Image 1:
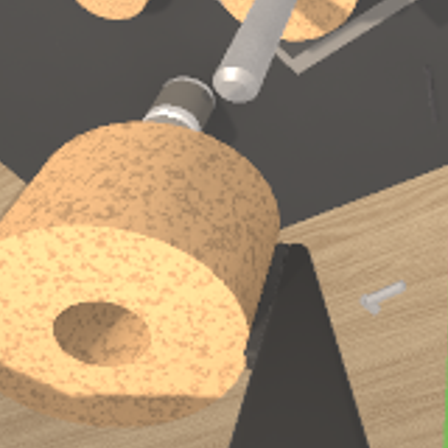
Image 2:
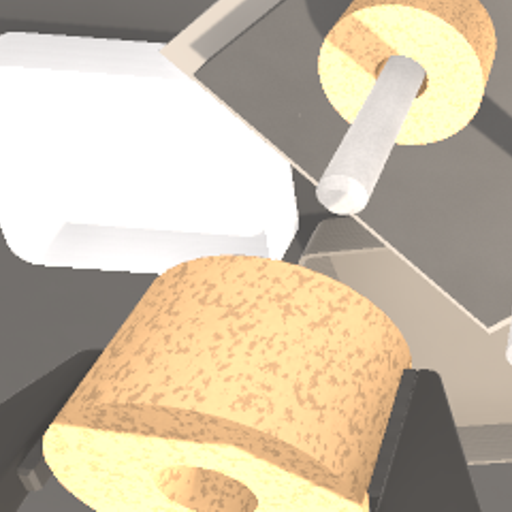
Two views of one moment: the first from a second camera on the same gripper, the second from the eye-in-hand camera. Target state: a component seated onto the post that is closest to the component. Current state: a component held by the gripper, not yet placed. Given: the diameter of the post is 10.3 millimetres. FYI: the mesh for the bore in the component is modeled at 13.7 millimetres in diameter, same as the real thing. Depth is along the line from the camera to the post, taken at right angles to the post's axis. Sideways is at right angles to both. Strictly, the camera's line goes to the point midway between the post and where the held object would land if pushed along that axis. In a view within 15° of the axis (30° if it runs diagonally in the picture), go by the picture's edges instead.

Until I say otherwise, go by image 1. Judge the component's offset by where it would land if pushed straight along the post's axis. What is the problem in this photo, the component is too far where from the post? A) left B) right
A

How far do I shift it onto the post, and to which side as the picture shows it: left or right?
1.9 mm to the right

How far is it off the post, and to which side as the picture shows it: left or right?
1.9 mm to the left

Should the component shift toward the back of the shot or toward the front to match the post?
Toward the front

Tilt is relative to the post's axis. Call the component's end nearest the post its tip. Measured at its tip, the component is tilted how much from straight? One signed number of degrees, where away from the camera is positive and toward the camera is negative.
+6°

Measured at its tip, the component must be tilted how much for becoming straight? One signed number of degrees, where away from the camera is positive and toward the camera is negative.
-6°

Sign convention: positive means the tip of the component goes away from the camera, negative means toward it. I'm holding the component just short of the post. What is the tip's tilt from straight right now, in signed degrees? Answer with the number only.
6
